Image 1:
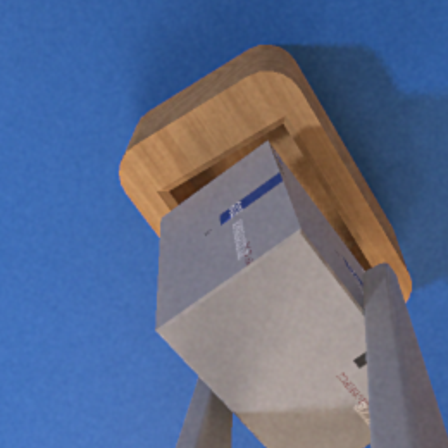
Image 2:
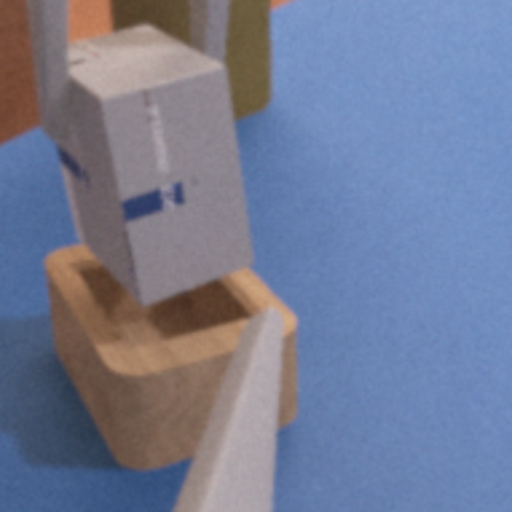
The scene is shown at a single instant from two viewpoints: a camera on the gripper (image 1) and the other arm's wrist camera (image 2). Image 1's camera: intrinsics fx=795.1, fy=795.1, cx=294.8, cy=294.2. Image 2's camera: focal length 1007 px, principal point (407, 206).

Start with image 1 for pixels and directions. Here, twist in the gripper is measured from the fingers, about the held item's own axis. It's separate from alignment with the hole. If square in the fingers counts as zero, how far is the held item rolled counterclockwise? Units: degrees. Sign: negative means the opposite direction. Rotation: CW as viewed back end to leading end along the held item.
0
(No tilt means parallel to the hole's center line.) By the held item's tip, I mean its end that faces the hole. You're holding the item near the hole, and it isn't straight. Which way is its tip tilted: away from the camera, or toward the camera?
away
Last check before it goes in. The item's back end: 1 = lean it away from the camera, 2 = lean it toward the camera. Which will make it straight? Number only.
1
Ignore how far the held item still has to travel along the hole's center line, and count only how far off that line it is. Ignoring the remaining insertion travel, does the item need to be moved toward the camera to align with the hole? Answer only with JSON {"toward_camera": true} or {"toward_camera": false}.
{"toward_camera": false}
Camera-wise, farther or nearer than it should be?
Nearer
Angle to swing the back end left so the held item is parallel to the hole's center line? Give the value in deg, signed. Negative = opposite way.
5
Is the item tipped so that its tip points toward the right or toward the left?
Its tip points toward the left.
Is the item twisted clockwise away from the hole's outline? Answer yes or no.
No
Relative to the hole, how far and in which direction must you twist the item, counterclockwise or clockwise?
Twist it 4° clockwise.
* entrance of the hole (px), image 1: (275, 236)
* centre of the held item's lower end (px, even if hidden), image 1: (270, 250)
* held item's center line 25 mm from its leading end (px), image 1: (282, 295)
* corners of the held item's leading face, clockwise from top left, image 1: (164, 217), (267, 142), (369, 280), (273, 345)
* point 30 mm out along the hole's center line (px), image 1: (278, 293)
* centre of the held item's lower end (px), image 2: (163, 252)
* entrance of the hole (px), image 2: (162, 287)
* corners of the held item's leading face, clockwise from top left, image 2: (80, 239), (179, 206), (251, 265), (144, 306)
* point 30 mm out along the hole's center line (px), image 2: (155, 189)
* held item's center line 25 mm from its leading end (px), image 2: (147, 169)
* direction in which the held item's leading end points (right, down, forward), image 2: [0.05, 0.89, 0.46]
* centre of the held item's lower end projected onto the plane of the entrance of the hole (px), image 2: (166, 291)
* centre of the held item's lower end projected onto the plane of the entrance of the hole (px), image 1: (270, 229)
